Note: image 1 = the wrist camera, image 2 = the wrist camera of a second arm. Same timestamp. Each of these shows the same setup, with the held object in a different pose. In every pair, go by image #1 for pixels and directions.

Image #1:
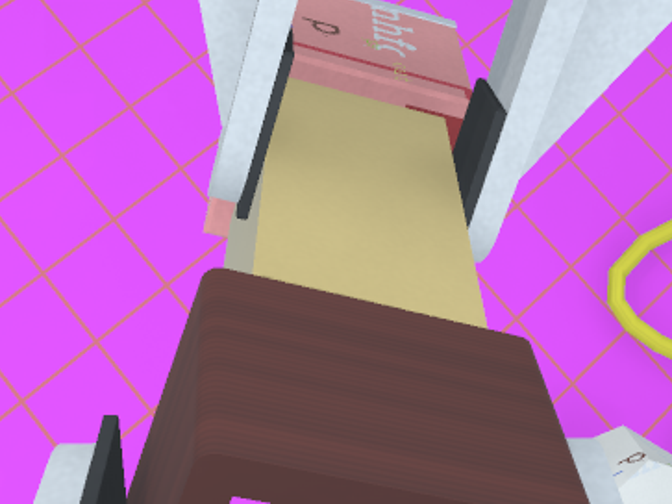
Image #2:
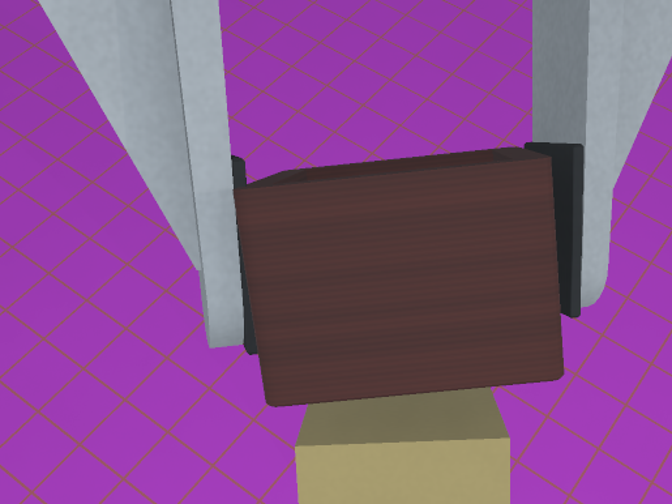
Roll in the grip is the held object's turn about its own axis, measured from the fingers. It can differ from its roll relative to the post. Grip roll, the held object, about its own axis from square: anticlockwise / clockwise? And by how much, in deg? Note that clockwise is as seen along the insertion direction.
Clockwise, 19°
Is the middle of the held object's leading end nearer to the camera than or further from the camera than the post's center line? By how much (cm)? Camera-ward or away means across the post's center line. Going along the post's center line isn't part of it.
Nearer, 0.15 cm
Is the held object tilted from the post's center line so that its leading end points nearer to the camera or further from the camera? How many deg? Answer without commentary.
0°
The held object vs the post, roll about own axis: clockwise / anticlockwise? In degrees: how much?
Clockwise, 2°
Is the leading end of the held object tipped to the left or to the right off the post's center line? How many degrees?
Left, 4°

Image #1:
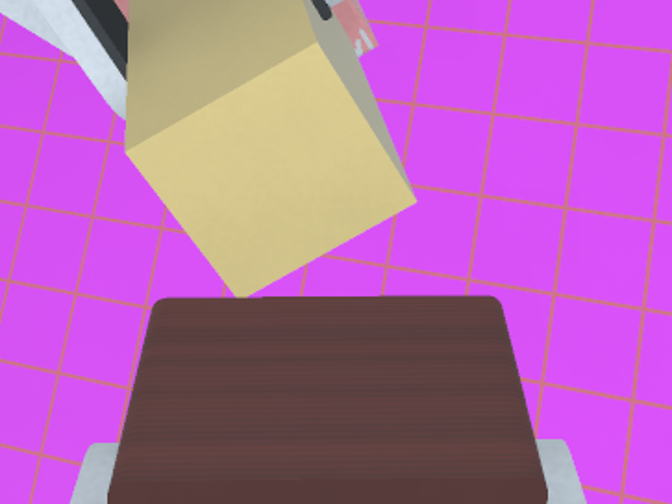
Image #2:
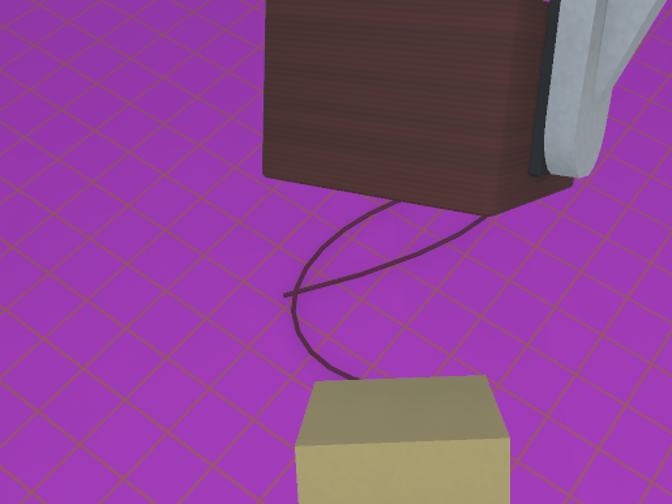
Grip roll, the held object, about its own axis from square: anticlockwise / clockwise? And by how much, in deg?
0°
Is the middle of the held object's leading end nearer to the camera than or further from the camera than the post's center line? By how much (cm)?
Further, 1.13 cm
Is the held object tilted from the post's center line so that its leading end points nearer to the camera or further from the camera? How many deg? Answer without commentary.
Further, 3°
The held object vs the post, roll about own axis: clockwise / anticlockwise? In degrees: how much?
Clockwise, 29°
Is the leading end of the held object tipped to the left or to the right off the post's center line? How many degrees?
Right, 8°

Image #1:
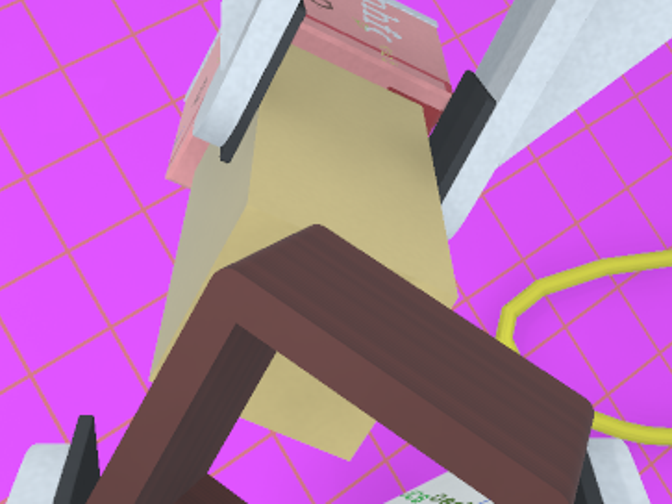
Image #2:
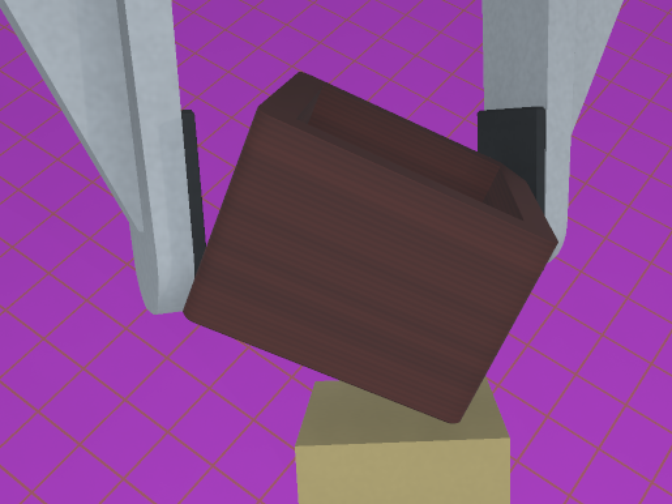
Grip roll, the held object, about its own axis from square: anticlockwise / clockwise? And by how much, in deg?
Clockwise, 30°
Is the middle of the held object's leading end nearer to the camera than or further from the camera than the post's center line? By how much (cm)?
Further, 0.31 cm
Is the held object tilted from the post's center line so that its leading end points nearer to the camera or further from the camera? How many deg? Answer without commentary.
Further, 22°
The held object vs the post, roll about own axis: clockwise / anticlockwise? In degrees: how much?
Anticlockwise, 1°
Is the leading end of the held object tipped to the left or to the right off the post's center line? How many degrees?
Right, 17°

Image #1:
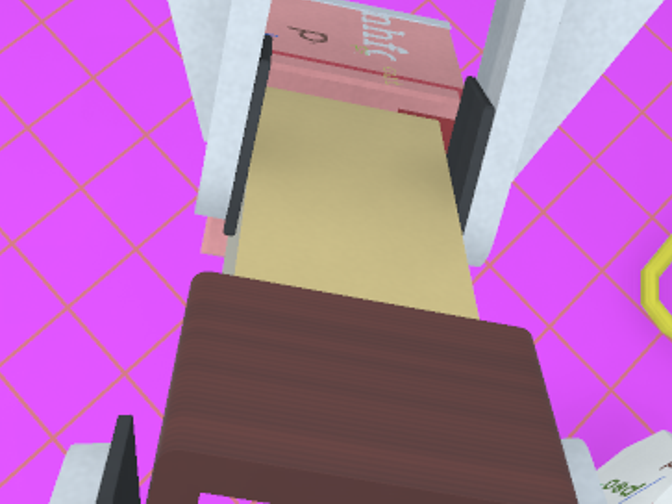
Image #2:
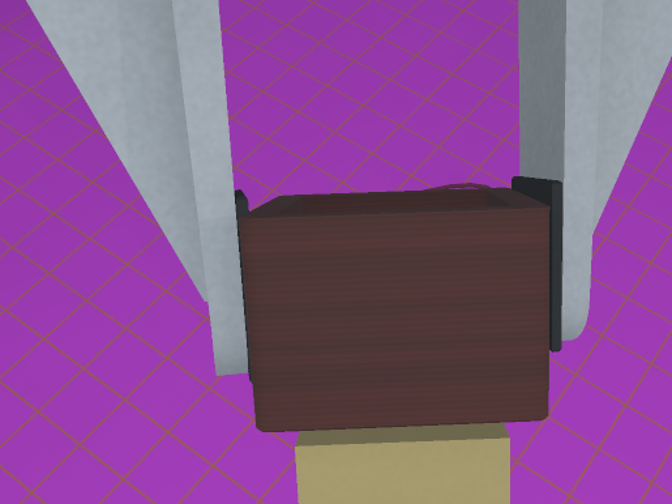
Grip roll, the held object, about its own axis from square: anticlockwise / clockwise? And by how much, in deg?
Clockwise, 13°
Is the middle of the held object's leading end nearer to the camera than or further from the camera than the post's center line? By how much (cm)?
0.00 cm
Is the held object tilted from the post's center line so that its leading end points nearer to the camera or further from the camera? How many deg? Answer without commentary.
0°
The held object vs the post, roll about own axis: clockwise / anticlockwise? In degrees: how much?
0°
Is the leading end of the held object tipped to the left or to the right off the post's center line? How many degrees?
0°
